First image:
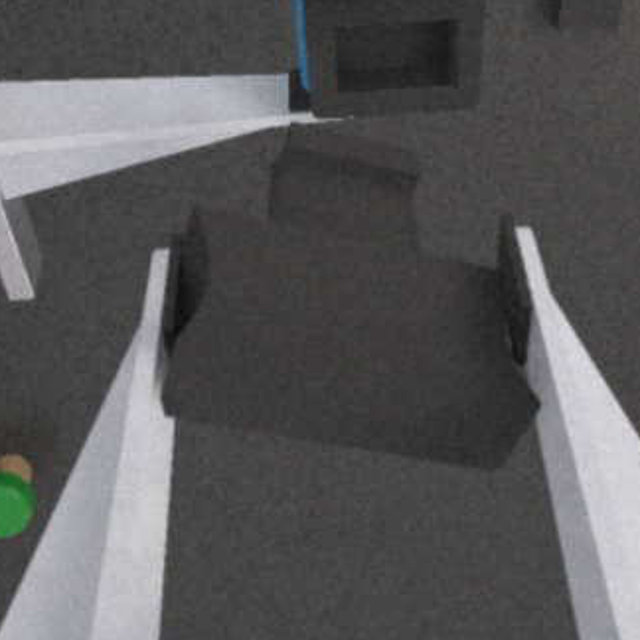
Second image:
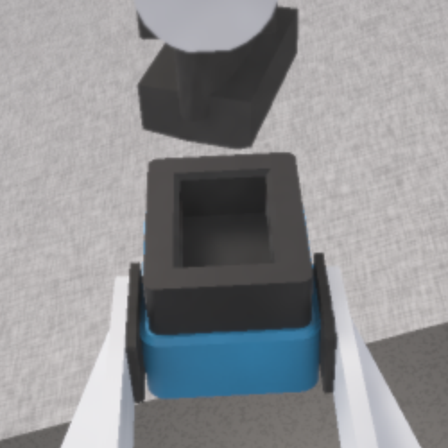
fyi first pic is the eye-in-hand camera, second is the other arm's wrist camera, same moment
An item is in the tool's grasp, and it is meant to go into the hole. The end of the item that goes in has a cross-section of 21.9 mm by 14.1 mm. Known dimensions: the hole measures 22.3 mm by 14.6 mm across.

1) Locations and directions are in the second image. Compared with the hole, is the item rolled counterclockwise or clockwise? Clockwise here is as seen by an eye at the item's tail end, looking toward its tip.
clockwise
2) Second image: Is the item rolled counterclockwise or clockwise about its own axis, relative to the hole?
clockwise
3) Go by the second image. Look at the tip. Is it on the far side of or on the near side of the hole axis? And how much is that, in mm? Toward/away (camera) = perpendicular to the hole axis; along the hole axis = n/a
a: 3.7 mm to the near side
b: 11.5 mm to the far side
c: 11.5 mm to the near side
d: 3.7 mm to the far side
c
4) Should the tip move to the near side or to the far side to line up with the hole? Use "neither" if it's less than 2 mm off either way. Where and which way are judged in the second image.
far side
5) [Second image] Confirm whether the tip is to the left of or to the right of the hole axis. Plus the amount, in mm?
right, 0.7 mm
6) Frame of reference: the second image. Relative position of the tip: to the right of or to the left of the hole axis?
right
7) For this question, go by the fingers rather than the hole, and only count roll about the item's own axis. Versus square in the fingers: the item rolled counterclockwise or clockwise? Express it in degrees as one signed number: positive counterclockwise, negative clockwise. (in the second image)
-19.7
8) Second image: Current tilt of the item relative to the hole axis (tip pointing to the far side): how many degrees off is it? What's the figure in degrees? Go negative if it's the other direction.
+2.4
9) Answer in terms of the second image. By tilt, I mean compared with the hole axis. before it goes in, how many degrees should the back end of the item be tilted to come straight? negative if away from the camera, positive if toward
-2.4°
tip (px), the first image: (342, 148)
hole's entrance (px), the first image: (395, 59)
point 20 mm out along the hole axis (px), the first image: (406, 123)
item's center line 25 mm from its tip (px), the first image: (345, 248)
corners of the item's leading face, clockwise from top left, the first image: (318, 126), (377, 140), (365, 170), (307, 157)
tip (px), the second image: (225, 122)
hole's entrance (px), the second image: (224, 215)
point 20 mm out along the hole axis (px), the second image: (219, 108)
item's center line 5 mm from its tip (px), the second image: (223, 90)
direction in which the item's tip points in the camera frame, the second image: [0.03, 0.70, 0.71]
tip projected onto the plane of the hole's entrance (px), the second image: (231, 262)
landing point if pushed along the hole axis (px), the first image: (334, 67)
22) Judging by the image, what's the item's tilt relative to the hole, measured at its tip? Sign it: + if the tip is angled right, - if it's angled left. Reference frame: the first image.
2.4°
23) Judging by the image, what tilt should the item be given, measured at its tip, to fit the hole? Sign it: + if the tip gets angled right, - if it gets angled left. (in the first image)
-2.4°
